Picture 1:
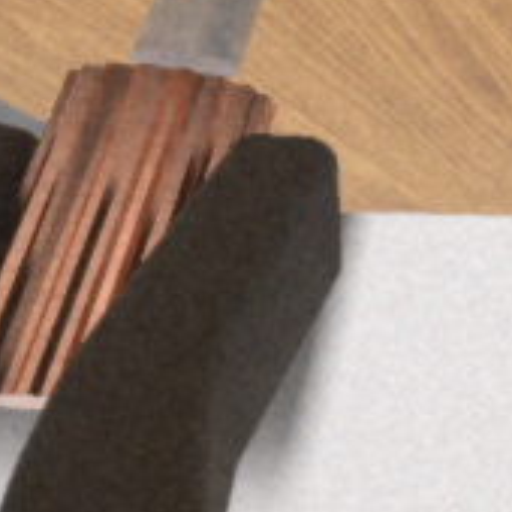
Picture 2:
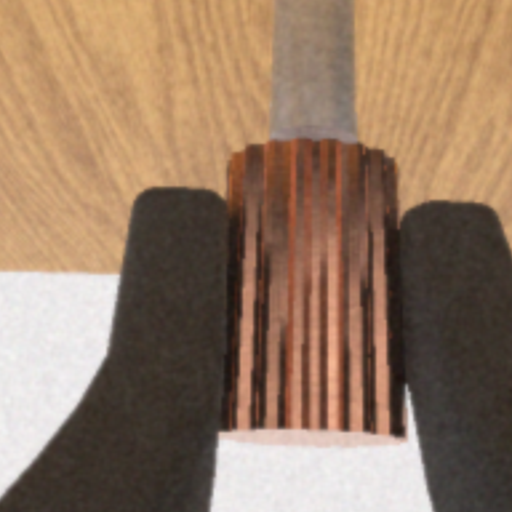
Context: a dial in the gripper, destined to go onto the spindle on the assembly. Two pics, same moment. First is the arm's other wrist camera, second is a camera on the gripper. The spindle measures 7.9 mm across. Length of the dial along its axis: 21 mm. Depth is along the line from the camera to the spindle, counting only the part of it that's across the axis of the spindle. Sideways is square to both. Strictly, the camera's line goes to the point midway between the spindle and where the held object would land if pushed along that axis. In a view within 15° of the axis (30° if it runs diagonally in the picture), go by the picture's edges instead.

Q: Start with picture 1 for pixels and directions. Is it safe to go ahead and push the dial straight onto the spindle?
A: Yes. It's lined up and straight, so push it straight on.
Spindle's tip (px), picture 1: (184, 65)
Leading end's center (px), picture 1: (174, 93)
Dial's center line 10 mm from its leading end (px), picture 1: (124, 233)
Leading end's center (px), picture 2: (312, 164)
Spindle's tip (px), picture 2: (312, 140)
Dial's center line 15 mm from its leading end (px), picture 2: (310, 356)
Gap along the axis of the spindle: 2.1 mm
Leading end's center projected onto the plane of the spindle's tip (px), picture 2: (312, 140)
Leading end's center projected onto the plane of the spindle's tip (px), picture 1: (184, 65)
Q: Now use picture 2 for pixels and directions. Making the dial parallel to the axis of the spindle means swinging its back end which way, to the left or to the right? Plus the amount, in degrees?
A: 0°
